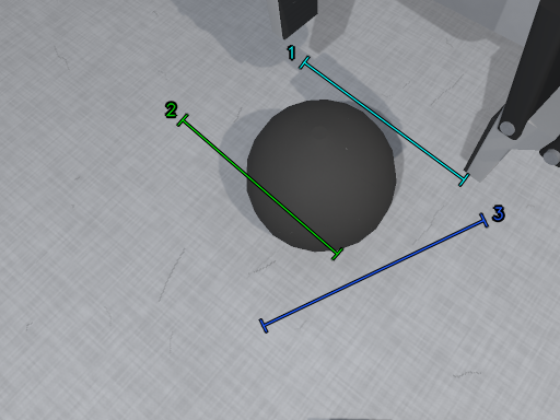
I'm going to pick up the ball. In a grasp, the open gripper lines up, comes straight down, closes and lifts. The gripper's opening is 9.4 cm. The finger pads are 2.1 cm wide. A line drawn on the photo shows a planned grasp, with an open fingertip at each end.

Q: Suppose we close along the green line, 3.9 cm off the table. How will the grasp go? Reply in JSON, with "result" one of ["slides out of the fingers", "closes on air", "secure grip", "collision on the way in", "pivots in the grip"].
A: {"result": "slides out of the fingers"}
